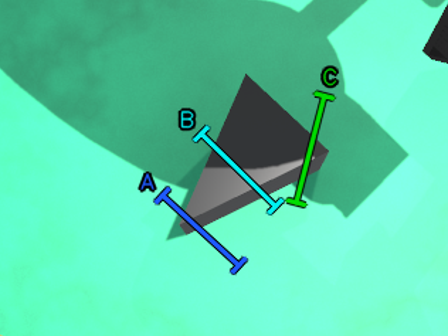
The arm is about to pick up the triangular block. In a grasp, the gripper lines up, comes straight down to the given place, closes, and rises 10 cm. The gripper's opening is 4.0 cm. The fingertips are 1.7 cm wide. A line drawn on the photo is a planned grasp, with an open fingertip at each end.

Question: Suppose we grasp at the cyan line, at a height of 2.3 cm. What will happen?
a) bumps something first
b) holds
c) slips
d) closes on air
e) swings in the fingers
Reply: b
